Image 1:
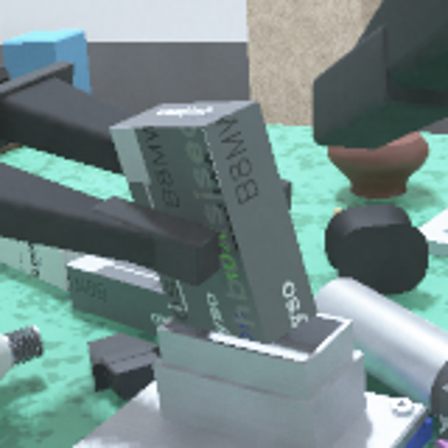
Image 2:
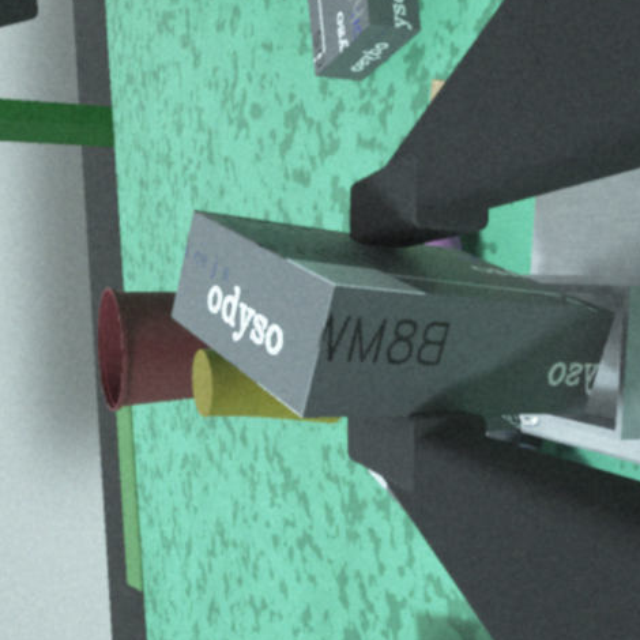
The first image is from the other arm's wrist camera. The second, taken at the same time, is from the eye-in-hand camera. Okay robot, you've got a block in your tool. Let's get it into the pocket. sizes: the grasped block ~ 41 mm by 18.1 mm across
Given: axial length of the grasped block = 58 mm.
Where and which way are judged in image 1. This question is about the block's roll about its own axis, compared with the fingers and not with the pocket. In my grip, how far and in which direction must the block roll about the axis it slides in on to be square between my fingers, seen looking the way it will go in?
18° counterclockwise

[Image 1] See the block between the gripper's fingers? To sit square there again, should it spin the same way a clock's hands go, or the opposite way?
It should spin the opposite way to a clock's hands, by 18°.

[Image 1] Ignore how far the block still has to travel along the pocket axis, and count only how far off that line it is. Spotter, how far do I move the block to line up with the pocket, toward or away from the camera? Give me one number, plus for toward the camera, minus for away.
-3.9 mm

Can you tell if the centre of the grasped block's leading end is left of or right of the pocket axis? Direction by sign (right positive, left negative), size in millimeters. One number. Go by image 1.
-2.5

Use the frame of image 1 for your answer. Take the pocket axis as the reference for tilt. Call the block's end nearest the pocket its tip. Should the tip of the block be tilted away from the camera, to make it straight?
Yes

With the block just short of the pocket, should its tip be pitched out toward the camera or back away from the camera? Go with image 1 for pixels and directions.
Back away from the camera

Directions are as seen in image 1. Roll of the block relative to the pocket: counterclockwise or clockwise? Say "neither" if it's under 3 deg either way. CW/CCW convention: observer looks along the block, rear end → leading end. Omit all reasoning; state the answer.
clockwise

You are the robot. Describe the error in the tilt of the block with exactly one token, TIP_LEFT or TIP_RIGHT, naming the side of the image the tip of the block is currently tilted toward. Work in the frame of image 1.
TIP_RIGHT
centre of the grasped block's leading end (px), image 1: (243, 318)
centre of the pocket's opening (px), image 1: (253, 324)
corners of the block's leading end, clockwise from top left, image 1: (173, 322), (221, 294), (318, 313), (268, 346)
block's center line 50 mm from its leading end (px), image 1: (189, 143)
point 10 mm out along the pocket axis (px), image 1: (249, 292)
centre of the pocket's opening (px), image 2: (533, 350)
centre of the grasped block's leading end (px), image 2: (515, 324)
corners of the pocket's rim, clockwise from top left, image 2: (469, 286), (624, 293), (615, 430), (463, 394)
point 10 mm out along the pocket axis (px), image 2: (489, 349)
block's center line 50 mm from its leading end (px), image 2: (288, 306)
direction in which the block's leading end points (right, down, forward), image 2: [0.77, 0.06, 0.63]
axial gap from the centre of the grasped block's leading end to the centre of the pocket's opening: 4.4 mm
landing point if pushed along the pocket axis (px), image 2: (534, 325)
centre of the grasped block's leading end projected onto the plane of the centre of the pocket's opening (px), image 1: (244, 332)
